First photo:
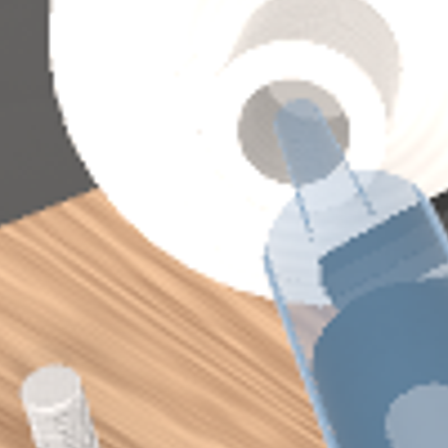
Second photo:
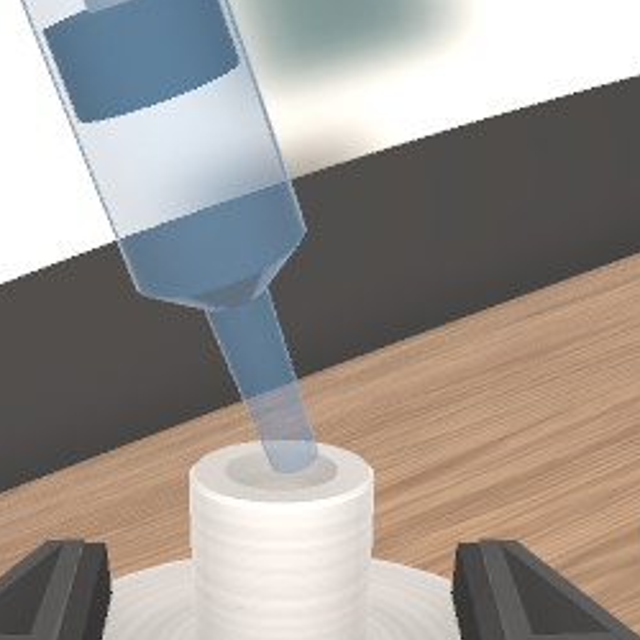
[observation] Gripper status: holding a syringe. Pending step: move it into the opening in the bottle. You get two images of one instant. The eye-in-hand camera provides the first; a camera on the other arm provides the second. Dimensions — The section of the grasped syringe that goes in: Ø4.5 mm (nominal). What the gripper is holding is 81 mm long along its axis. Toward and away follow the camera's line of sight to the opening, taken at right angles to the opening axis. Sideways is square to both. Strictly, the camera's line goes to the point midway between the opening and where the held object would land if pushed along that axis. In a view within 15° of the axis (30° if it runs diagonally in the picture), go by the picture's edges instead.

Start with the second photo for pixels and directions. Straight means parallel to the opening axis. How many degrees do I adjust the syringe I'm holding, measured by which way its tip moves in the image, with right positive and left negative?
-17.5°

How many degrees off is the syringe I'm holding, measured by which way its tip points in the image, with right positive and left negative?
17.5°

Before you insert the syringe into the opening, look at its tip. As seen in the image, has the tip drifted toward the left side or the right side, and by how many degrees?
The right side, 17.5 degrees

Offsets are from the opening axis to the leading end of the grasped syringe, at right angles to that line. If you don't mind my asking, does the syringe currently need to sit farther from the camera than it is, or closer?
farther

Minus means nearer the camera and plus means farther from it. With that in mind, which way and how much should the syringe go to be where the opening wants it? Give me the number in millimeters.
+1.1 mm

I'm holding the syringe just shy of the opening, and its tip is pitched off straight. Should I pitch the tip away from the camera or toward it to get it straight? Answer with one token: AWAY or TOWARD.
TOWARD

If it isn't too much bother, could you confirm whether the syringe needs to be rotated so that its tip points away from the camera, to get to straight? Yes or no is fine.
No

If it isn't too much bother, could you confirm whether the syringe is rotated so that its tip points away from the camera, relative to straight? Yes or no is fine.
Yes

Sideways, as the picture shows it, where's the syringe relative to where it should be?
Too far right

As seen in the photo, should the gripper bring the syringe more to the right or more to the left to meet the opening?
It should bring it more to the left.

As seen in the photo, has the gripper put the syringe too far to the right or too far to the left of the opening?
It has put it too far to the right.
